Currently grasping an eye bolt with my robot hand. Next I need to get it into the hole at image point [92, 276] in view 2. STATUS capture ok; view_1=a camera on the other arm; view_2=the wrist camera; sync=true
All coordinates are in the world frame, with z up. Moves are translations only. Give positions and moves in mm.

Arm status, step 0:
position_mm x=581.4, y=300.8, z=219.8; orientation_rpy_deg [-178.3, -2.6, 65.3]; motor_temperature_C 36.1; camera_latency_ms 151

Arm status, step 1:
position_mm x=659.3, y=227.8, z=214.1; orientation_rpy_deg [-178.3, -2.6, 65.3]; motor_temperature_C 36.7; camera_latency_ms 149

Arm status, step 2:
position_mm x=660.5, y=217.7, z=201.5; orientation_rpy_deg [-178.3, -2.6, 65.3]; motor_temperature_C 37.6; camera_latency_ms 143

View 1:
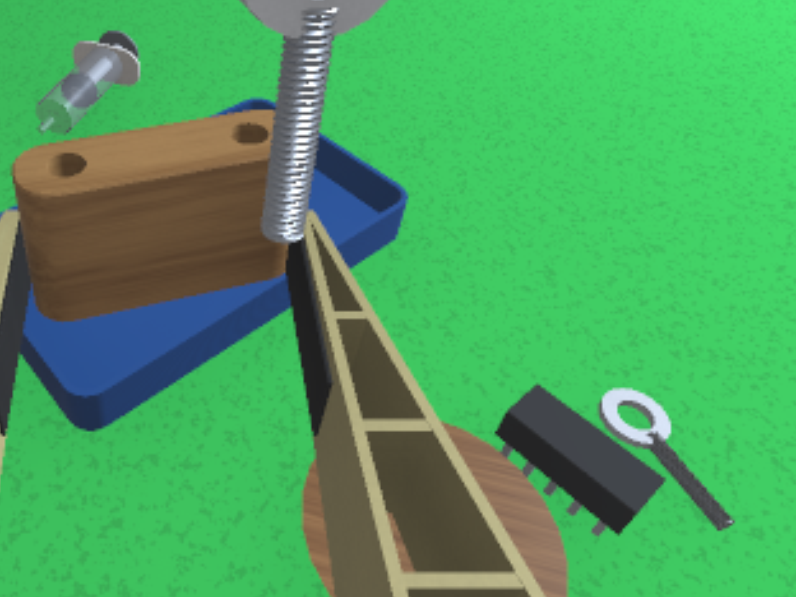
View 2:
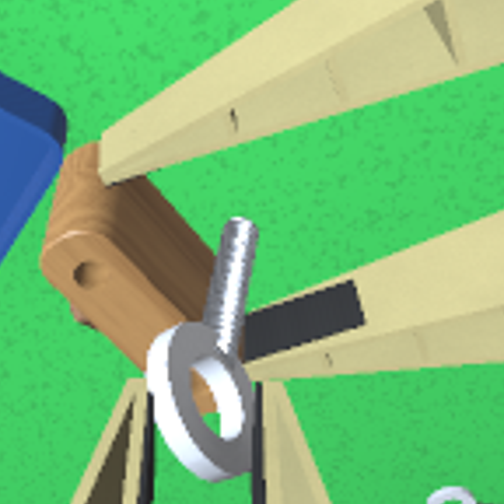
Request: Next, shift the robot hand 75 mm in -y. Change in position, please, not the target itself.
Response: x=0.0, y=-75.0, z=0.0
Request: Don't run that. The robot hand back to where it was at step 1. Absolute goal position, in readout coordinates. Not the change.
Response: x=659.3, y=227.8, z=214.1
